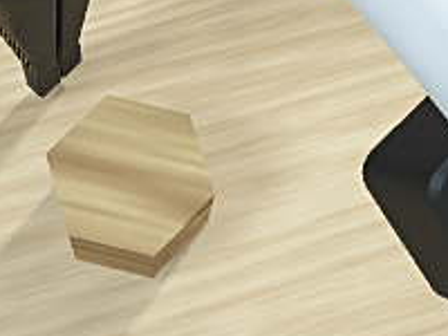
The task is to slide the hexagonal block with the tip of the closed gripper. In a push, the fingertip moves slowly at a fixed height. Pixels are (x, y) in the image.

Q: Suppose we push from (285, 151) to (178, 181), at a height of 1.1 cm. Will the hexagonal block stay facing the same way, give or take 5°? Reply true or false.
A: true
